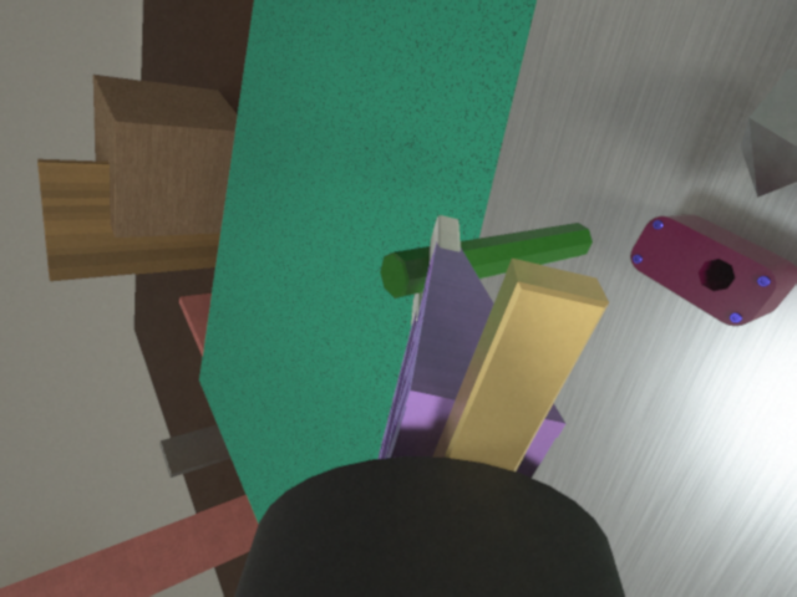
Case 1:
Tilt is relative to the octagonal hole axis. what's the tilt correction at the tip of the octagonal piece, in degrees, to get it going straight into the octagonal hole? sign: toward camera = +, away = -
-2°

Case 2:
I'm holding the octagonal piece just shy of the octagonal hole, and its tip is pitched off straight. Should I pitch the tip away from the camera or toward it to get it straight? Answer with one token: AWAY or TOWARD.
AWAY

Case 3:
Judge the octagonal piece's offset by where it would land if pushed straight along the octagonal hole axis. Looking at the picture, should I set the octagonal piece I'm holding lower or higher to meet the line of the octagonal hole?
lower

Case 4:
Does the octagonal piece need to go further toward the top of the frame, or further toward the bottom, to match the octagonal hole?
Further toward the bottom

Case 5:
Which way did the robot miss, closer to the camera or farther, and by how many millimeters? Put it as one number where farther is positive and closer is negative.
+30 mm

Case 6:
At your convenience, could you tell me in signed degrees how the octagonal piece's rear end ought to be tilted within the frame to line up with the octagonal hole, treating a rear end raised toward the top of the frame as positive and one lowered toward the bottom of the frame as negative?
+3°

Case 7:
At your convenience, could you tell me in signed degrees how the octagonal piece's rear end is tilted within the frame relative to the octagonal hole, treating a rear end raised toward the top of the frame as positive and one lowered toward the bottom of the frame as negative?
-3°
